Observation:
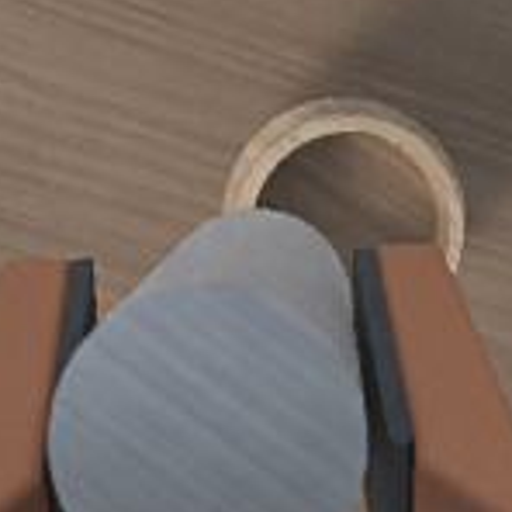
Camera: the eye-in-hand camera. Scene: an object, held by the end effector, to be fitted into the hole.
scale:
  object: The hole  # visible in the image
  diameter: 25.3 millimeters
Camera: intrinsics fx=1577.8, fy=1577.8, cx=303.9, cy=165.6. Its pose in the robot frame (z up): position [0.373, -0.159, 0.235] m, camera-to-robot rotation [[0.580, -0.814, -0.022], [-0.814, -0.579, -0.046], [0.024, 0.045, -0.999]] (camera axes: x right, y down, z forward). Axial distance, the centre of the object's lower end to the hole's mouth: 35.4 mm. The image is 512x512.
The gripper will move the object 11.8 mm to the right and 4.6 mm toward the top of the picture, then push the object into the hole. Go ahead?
Not yet. Swing the object's rear end 2° to the right, pivoting on its tip. Then make that move, and guide it straight in.
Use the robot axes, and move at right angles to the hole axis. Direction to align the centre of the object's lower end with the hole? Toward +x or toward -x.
+x
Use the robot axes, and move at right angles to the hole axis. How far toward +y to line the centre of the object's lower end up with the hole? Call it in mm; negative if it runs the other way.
-6.9
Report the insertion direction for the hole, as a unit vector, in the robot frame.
[0.00, 0.00, -1.00]
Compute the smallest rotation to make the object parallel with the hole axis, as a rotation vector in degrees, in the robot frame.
[2, 1, 0]
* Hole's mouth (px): (350, 230)
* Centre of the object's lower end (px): (255, 304)
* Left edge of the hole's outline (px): (251, 231)
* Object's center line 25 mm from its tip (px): (242, 341)
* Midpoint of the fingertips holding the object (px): (226, 338)
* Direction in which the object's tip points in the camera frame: [0.01, -0.04, 1.00]
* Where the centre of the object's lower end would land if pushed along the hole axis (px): (257, 267)
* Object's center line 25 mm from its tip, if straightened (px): (253, 342)
